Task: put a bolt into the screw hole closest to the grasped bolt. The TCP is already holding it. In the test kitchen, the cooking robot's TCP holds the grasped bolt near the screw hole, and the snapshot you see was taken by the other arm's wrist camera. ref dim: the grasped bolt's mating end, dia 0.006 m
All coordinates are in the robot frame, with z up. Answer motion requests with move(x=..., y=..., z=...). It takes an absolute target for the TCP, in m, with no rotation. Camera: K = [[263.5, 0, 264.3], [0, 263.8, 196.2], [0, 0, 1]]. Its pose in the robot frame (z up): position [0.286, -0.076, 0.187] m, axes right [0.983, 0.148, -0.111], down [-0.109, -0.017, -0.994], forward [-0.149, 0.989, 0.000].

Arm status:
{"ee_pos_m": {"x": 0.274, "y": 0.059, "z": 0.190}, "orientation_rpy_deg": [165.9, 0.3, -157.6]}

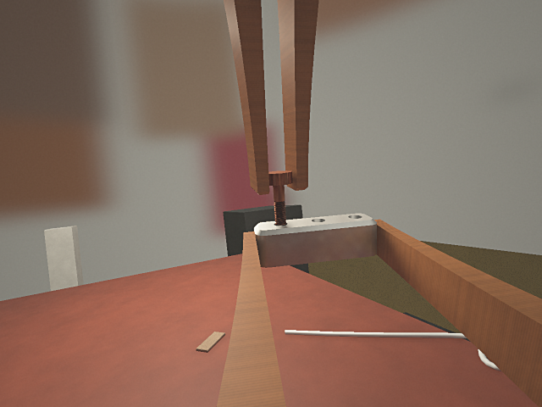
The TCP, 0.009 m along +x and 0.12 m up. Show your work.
Now at {"x": 0.274, "y": 0.059, "z": 0.190}
Move by {"x": 0.009, "y": 0.000, "z": 0.120}
x: 0.274 + 0.009 = 0.283
y: 0.059 + 0.000 = 0.059
z: 0.190 + 0.120 = 0.310
So: move(x=0.283, y=0.059, z=0.310)
